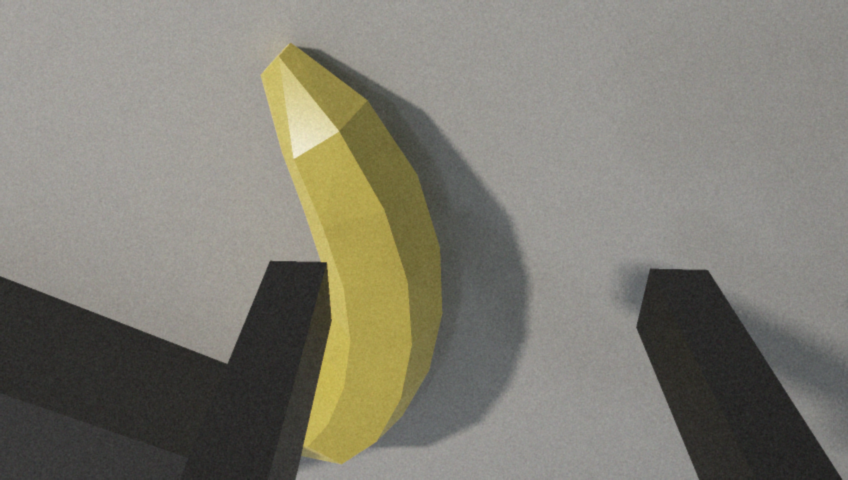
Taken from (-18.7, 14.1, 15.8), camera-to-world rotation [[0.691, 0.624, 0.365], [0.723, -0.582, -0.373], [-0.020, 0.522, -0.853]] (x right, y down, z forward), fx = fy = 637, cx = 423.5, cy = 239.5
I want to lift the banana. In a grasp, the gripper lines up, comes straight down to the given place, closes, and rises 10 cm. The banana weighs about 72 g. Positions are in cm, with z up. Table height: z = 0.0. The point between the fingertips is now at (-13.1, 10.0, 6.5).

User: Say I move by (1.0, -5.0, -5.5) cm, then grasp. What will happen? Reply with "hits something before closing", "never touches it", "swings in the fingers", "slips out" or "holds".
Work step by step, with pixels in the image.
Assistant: Open fingertips: (266, 294) and (460, 298)
Their height above the table: 1.0 cm
Way in: clear.
The fingers overlap it by 1.8 cm from their tips.
Width at the pads: 3.2 cm
Once gripped, the pads press on it about 5° from head-on.
Weight: about 72 g
Center of mass: (361, 306), 0.6 cm horizontally from the middle of where it's gripped
The pads can hold that.
Answer: holds

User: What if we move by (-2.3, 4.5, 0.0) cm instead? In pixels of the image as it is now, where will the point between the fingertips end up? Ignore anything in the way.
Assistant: (622, 19)

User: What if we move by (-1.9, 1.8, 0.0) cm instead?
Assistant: (492, 162)
